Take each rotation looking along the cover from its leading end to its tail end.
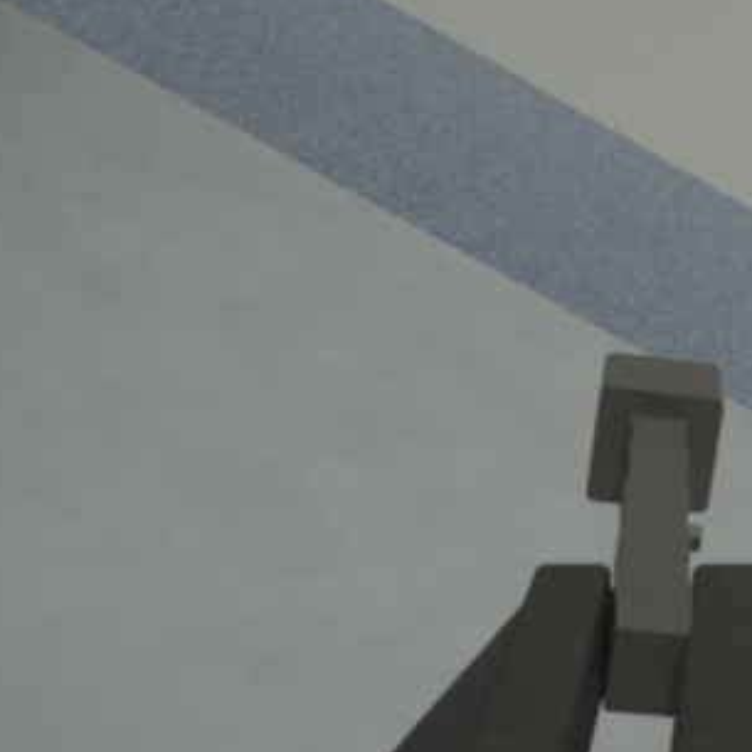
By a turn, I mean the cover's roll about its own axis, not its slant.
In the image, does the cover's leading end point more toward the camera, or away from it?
away

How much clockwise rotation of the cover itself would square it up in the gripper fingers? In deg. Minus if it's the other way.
9

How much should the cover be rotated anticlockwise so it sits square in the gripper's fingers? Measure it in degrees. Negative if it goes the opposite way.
-9
